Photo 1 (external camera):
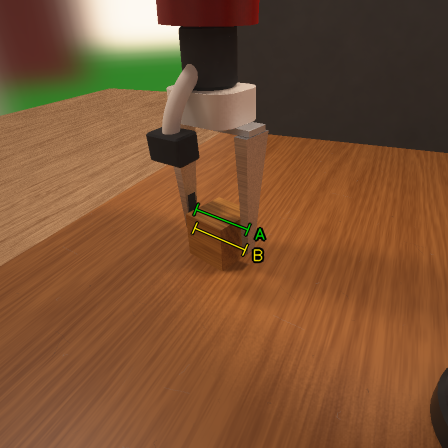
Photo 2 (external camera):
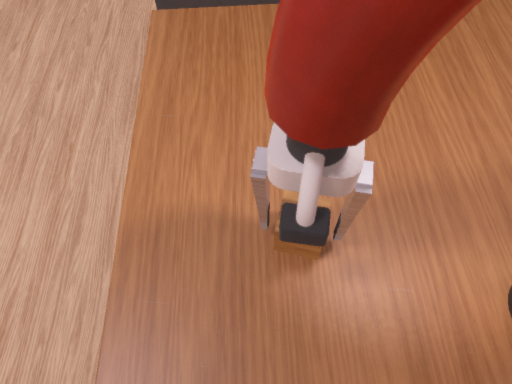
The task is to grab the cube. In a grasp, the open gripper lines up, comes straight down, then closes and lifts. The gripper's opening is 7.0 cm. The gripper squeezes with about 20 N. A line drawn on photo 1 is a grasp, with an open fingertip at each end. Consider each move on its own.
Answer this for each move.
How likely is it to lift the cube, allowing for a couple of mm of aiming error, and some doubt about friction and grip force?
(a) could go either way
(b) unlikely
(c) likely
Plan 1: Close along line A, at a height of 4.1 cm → c
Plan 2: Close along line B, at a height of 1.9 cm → c
